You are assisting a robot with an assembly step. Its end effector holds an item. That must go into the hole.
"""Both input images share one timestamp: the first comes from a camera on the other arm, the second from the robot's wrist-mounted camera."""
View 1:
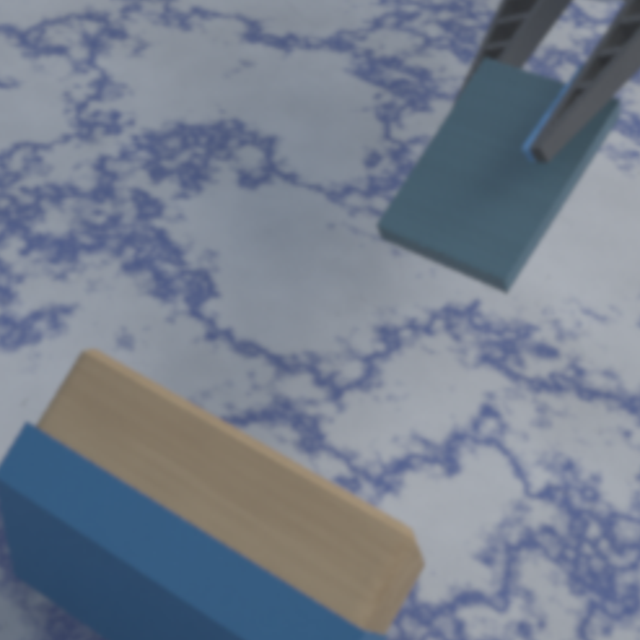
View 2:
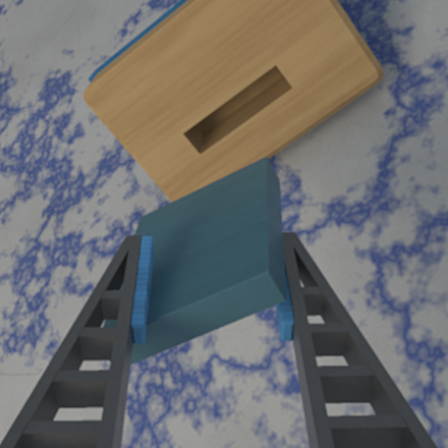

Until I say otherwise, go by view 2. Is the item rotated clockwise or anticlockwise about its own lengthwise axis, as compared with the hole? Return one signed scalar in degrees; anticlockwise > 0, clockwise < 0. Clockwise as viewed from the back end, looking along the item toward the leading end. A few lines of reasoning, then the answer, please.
Across its leading end, its midline runs from (147,227) to (273,167)
Matched to the hole, that would run from (153,235) to (267,159)
So it's rolled about 8° clockwise
Final answer: -8
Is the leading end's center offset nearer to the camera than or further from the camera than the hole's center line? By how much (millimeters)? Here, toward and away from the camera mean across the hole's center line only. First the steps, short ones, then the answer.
View 2: leading end at (208,198), hole at (236,111)
View 1: leading end at (439,259), hole at (283,469)
Let g be the gap along the axis, d the offset away from view 2's camera, and s the offset to the right in view 2
s ≈ -6.2 mm
In view 2 it looks 19.7 mm out along the axis: 0.3 g + 0.95 d + 0.05 s = 19.7
In view 1 it looks 58.2 mm out along the axis: 1.0 g - 0.04 d - 0.06 s = 58.2
Solving: g = 57.9 mm, d = 2.8 mm
Final answer: 2.8 mm further
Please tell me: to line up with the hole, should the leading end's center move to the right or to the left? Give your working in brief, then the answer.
Leading end at (208,198), hole at (236,111)
Gap along the axis ≈ 58.1 mm
Pushed straight in, it lands at (215,119)
Its miss has a component of 20.4 px to the left
Scale that way ≈ 3.26 px/mm
Offset = 20.4 / 3.26 = 6.3 mm
Final answer: Right
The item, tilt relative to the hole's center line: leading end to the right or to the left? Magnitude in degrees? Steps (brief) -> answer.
Leading end at (208,198)
30 mm back along its center line: (197,268)
If it were straight, that would be at (202,265)
The difference has a component of 4.7 px to the left
At about 5.31 px/mm, that's 4.7 / 5.31 = 0.9 mm
Its back end leans asin(0.9 / 30) = 2° that way, so its leading end points to the right
Final answer: 2° right
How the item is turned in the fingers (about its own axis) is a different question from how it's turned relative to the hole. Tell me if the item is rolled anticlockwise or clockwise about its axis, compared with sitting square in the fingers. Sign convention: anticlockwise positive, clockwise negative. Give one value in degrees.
28
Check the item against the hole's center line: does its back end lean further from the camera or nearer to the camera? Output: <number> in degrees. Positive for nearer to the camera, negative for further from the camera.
-1
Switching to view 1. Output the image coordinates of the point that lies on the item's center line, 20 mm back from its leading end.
(487,185)
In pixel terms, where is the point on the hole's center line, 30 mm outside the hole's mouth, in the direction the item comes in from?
(351,355)
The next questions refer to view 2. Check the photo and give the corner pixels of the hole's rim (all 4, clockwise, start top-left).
(182,133), (275,65), (292,87), (200,154)
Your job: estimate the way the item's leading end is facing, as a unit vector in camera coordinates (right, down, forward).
[0.07, -0.46, 0.89]
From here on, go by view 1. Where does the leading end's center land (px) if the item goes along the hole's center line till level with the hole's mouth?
(307,482)
